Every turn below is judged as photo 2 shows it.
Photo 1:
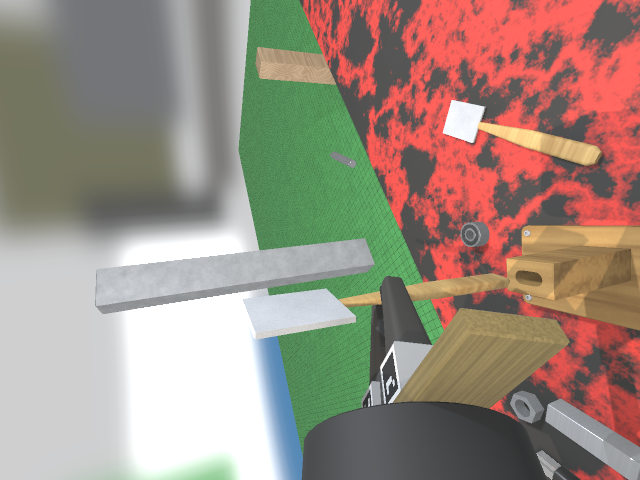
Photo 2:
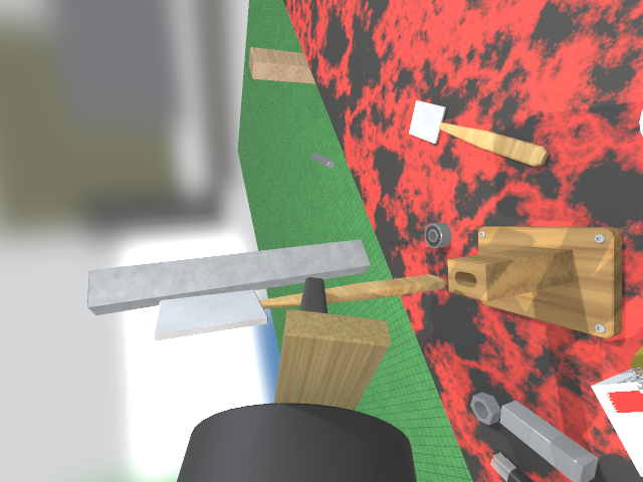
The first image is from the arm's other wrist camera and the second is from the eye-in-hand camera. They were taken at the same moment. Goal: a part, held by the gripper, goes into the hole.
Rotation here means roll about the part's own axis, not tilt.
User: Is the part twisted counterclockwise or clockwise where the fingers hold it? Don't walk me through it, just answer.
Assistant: Counterclockwise
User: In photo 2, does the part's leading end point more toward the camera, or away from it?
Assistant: Away
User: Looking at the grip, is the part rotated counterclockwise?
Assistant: Yes
